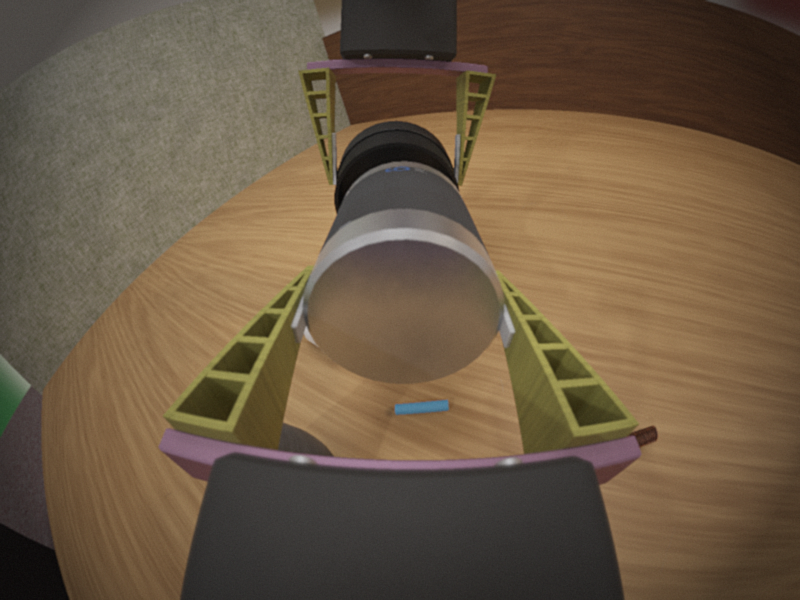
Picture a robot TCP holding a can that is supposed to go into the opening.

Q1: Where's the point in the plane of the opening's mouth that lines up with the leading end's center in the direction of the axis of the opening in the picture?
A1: (401, 197)
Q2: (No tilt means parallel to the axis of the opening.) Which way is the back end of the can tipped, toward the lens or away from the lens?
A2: Toward the lens
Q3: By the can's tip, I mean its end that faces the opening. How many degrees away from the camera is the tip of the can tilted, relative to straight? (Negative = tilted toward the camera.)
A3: 8.5°
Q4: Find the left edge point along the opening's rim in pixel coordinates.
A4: (338, 207)
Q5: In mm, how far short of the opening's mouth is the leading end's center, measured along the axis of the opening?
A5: 25.9 mm
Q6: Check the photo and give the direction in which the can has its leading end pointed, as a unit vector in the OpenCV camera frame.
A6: [0.01, -0.62, 0.78]
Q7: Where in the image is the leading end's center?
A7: (403, 221)
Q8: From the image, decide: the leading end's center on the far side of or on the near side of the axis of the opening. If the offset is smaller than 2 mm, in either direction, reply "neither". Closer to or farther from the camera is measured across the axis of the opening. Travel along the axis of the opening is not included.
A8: near side
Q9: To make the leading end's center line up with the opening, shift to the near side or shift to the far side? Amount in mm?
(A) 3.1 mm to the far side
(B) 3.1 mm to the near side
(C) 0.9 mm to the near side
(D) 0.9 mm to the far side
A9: A
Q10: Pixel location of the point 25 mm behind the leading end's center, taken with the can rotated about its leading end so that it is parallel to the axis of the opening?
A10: (406, 252)
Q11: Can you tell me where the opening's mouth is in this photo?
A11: (397, 202)
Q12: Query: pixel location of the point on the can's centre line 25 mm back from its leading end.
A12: (403, 245)
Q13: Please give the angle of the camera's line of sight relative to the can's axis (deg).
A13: 24.3
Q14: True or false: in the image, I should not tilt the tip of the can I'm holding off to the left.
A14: False
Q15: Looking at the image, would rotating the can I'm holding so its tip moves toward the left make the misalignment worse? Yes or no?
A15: No
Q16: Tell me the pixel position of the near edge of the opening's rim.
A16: (392, 146)
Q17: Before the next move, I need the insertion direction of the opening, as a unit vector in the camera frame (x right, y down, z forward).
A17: [-0.04, -0.73, 0.68]
